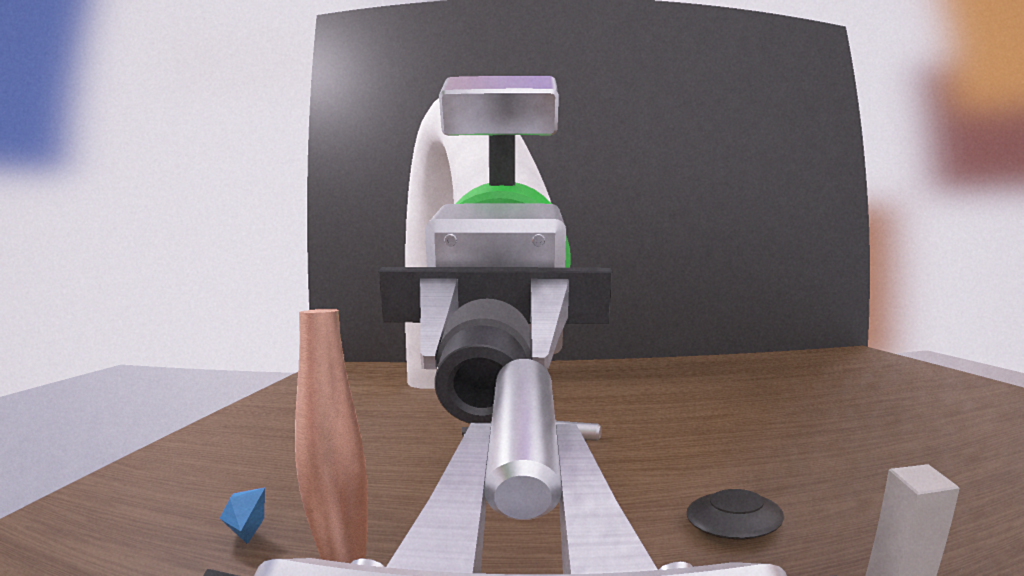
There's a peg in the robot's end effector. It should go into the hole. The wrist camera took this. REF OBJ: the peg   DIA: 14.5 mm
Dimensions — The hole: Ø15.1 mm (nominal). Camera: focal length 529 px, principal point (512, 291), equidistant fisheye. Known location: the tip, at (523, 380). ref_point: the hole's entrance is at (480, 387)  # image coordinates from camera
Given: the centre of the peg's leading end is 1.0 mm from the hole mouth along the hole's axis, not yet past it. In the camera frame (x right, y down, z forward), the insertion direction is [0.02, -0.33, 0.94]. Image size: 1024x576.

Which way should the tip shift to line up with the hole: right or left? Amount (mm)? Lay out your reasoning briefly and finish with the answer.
Tip at (523, 380), hole at (480, 387)
Gap along the axis ≈ 1.0 mm
Pushed straight in, it lands at (523, 378)
Its miss has a component of 42.6 px right
Scale that way ≈ 3.73 px/mm
Offset = 42.6 / 3.73 = 11.4 mm
Final answer: 11.4 mm left
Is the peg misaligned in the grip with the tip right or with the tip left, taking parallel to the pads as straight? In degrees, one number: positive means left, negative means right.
0
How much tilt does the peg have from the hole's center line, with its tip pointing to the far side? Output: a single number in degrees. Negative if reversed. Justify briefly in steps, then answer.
If it were straight, the peg would be seen about 29° from end-on
It's seen about 26° from end-on
Its rear end leans 29 - 26 = 3° to the near side, so its tip points to the far side
Final answer: 3
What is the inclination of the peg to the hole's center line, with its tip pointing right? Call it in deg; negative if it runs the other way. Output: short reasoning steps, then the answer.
Tip at (523, 380)
30 mm back along its center line: (523, 441)
If it were straight, that would be at (523, 446)
The difference has a component of 0.5 px left
At about 4.65 px/mm, that's 0.5 / 4.65 = 0.1 mm
Its rear end leans asin(0.1 / 30) = 0° that way
Final answer: 0
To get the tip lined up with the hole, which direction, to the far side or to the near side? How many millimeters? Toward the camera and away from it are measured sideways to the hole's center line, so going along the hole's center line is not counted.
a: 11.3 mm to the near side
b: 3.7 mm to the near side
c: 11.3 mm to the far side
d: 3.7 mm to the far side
d
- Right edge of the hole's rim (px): (508, 389)
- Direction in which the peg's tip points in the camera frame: [0.02, -0.28, 0.96]
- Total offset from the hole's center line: 12.0 mm
